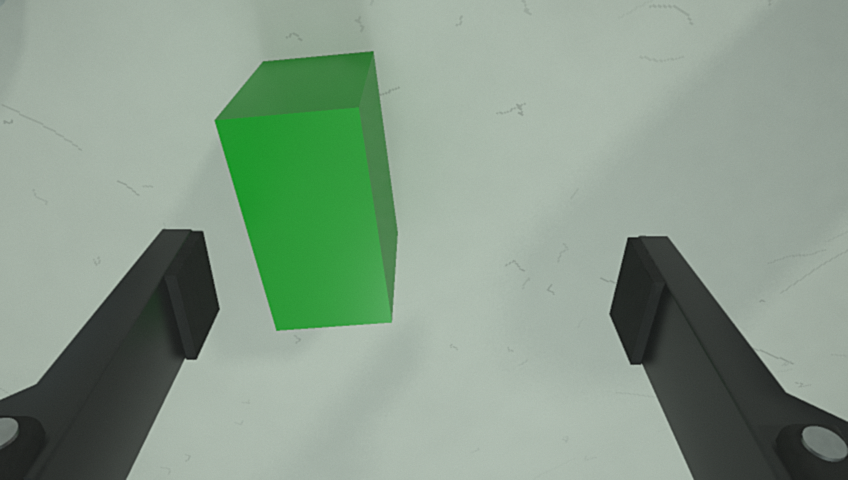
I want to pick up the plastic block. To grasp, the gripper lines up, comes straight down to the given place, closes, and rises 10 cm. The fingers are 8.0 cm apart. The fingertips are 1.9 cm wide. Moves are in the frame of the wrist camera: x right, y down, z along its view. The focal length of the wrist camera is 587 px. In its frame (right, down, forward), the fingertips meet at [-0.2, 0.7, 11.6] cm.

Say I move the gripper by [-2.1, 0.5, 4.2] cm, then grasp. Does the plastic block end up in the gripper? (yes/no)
yes

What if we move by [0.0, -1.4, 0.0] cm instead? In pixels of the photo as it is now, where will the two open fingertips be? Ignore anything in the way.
[212, 197] and [617, 204]

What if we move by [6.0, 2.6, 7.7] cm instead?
[480, 338] and [723, 341]

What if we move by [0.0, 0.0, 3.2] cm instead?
[258, 264] and [576, 268]

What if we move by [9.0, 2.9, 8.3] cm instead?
[565, 344] and [800, 347]

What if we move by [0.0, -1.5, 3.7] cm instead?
[264, 207] and [570, 211]

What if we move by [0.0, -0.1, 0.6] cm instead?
[222, 263] and [608, 268]

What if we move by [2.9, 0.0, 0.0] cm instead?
[360, 270] and [762, 276]
